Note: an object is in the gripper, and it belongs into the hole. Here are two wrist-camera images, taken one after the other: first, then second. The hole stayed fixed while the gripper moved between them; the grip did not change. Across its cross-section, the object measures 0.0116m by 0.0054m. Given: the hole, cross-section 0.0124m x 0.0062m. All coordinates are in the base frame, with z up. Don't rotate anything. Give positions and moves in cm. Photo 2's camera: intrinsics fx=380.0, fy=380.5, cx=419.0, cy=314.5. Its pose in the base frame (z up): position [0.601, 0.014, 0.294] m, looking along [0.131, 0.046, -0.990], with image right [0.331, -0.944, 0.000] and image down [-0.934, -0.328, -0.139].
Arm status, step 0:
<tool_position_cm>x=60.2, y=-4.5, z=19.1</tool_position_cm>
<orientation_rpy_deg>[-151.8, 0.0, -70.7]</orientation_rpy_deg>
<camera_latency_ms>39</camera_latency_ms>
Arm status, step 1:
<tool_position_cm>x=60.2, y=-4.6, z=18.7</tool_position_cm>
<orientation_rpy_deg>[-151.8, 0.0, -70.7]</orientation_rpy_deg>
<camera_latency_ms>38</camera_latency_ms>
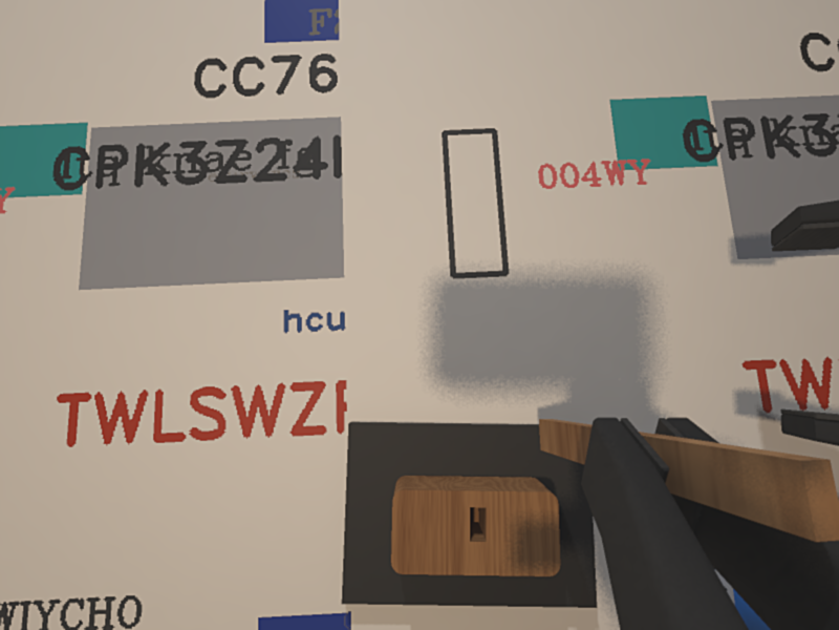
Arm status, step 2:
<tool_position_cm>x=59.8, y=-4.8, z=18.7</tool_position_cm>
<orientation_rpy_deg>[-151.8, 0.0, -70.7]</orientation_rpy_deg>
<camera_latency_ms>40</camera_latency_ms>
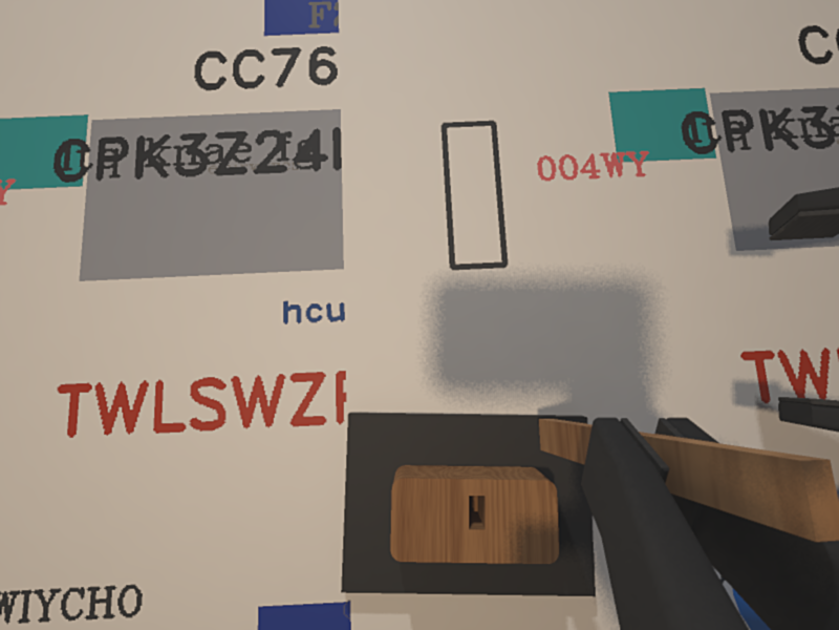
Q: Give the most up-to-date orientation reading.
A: [-151.8, 0.0, -70.7]
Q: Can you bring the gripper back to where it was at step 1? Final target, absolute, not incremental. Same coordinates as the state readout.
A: x=60.2, y=-4.6, z=18.7
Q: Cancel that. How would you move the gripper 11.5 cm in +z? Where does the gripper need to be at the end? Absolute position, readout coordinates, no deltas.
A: x=59.8, y=-4.8, z=30.2
